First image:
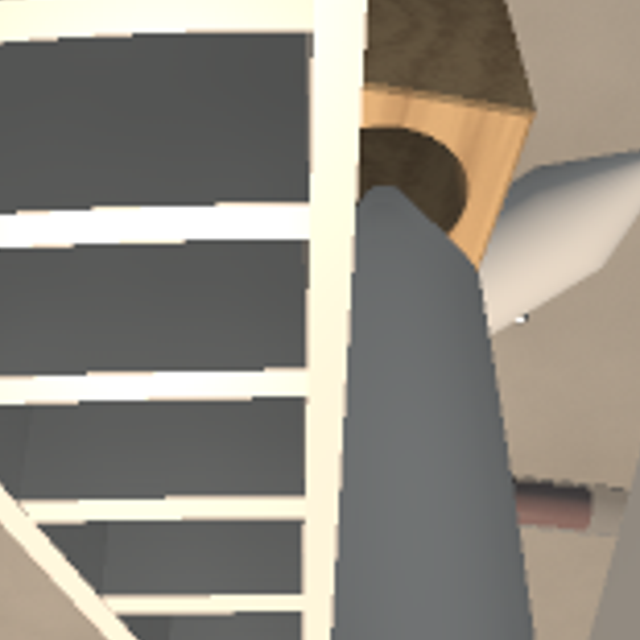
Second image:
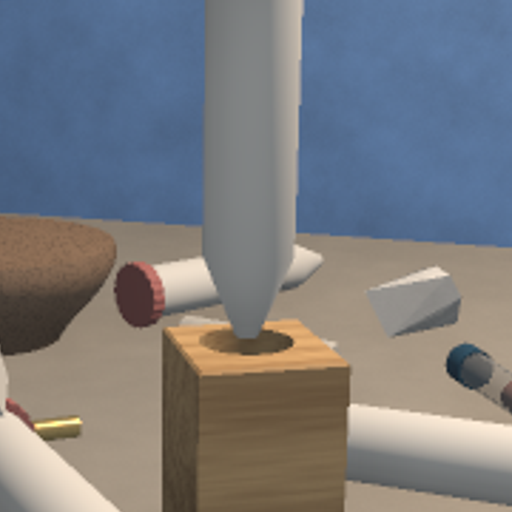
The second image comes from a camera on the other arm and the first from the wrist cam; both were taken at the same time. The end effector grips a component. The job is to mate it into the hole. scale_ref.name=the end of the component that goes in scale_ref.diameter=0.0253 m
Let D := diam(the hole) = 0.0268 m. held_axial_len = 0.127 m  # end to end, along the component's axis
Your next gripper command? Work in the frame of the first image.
It's lined up and straight, so slide it straight in.

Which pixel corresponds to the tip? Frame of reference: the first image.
(383, 200)

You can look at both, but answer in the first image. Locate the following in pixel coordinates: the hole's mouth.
(382, 195)

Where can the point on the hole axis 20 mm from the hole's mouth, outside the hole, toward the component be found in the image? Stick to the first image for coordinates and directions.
(391, 277)

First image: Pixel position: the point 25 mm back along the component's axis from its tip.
(394, 307)

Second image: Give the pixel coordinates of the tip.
(246, 335)

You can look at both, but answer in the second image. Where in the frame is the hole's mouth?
(246, 340)

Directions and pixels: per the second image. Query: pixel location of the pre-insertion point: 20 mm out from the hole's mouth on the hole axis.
(248, 271)

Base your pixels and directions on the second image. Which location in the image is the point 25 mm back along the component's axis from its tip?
(248, 247)

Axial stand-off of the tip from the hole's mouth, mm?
1.5 mm

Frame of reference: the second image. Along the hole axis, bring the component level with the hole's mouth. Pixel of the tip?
(246, 340)

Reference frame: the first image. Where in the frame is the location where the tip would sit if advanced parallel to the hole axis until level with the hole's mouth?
(382, 195)

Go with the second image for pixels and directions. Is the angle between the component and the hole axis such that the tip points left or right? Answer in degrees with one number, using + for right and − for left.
0
